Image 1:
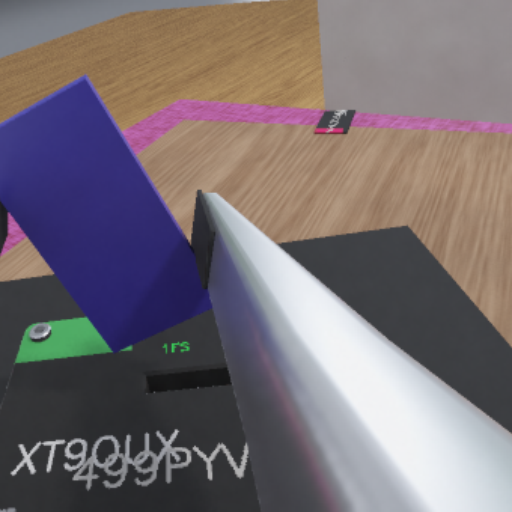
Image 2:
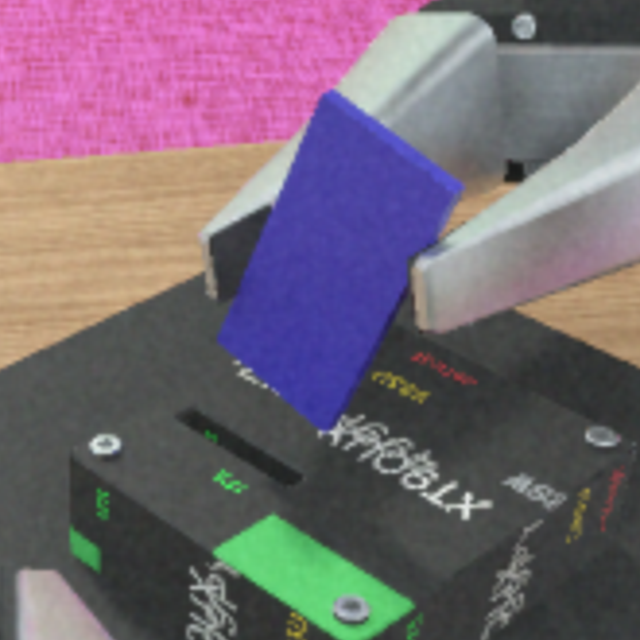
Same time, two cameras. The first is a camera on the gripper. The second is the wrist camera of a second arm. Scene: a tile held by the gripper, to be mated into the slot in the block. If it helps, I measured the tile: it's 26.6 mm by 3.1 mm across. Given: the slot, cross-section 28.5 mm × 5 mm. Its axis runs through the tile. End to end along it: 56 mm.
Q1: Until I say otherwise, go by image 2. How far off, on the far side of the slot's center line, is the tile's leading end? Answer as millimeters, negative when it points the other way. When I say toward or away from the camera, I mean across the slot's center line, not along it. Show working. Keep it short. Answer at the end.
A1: Image 2: leading end at [274, 384], slot at [240, 444]
Image 1: leading end at [167, 324], slot at [206, 375]
Let g be the gap along the axis, d the offset away from image 2's camera, and s the offset to the right in image 2
s ≈ 5.3 mm
In image 2 it looks 11.3 mm out along the axis: 0.81 g + 0.59 d - 0.01 s = 11.3
In image 1 it looks 11.2 mm out along the axis: 0.7 g - 0.58 d - 0.43 s = 11.2
Solving: g = 16.5 mm, d = -3.4 mm
Answer: -3.4

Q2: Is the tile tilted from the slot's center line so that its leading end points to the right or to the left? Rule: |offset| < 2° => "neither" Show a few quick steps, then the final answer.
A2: Leading end at [274, 384]
50 mm back along its center line: [378, 168]
If it were straight, that would be at [298, 124]
The difference has a component of 82.2 px to the right
At about 6.5 px/mm, that's 82.2 / 6.5 = 12.6 mm
Its rear end leans asin(12.6 / 50) = 15° that way, so its leading end points to the left
Answer: left

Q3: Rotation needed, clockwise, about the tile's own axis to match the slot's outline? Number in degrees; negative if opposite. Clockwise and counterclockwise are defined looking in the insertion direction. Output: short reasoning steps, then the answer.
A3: Across its leading end, its midline runs from [221, 338] to [330, 431]
Matched to the slot, that would run from [225, 336] to [326, 433]
So it's rolled about 4° anticlockwise
Answer: 4

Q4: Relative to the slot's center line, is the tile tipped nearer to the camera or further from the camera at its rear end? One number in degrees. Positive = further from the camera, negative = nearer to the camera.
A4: -11
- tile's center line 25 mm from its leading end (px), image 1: [108, 238]
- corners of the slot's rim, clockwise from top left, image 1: [145, 373], [268, 360], [272, 377], [144, 391]
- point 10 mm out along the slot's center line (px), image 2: [243, 401]
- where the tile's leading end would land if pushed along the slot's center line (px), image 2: [268, 457]
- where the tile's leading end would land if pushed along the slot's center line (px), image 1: [179, 381]

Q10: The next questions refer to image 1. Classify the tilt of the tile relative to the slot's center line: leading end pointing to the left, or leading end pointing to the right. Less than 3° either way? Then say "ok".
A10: right

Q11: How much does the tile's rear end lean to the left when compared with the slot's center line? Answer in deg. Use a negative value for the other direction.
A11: 18
